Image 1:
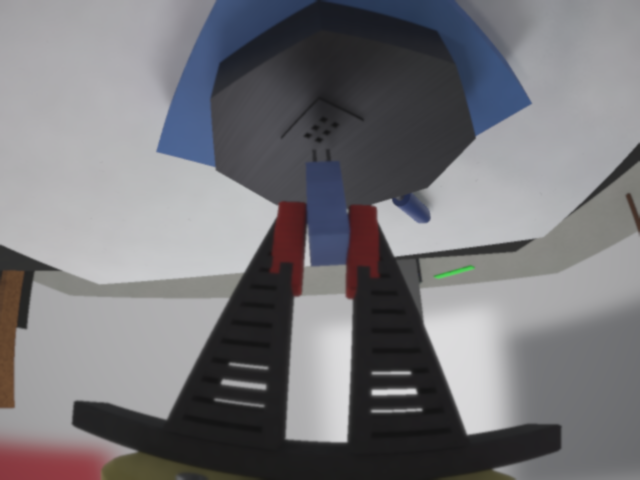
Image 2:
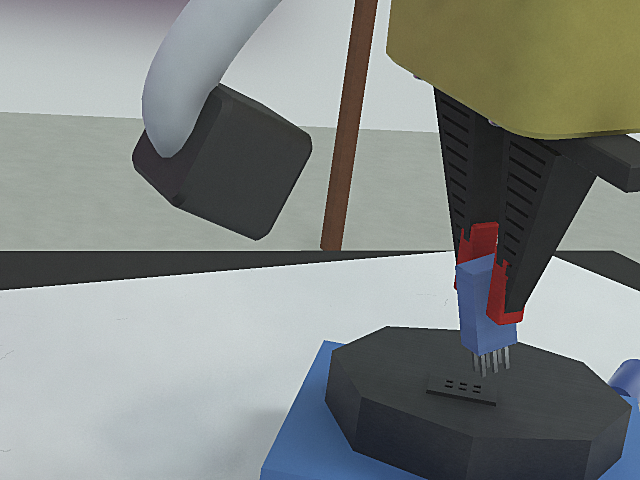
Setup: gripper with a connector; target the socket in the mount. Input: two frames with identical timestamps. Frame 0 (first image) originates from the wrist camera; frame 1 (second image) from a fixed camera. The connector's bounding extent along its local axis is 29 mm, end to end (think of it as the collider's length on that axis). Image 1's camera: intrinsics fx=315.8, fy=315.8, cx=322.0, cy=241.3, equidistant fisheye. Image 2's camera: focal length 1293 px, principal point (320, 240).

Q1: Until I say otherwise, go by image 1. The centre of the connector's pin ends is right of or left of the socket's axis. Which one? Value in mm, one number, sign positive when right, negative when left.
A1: -0.6
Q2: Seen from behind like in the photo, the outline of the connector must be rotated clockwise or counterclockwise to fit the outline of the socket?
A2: clockwise
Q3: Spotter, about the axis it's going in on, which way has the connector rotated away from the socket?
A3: Counterclockwise
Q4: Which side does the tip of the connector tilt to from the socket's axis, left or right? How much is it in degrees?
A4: 1° left
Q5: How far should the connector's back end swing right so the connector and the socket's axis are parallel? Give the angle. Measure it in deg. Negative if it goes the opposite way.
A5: -1
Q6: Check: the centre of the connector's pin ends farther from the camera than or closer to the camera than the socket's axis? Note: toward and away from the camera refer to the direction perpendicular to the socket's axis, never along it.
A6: Farther
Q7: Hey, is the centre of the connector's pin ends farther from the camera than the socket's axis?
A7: Yes
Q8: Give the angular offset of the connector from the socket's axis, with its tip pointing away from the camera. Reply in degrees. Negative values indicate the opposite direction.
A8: +16
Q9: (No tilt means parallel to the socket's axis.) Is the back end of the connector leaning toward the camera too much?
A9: Yes
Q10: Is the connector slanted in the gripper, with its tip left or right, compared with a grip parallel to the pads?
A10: Left
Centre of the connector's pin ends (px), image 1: (321, 161)
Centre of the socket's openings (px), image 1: (321, 130)
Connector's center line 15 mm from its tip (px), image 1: (324, 201)
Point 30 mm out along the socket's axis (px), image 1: (328, 240)
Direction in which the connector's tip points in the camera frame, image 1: [-0.06, -0.80, 0.60]
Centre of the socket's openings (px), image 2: (462, 386)
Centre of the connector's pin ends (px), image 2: (491, 369)
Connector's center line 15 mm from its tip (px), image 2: (487, 316)
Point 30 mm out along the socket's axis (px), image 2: (483, 273)
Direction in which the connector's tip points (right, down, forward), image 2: [0.11, 0.92, 0.38]
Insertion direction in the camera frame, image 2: [-0.14, 0.95, 0.26]
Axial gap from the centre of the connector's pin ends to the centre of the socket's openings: 4.3 mm
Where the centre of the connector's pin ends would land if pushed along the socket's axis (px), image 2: (488, 385)
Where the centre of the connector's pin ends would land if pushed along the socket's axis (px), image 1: (320, 148)
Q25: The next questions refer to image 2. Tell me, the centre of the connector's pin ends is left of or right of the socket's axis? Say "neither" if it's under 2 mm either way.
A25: Right
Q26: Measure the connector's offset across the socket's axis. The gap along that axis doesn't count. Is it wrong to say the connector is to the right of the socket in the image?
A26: No
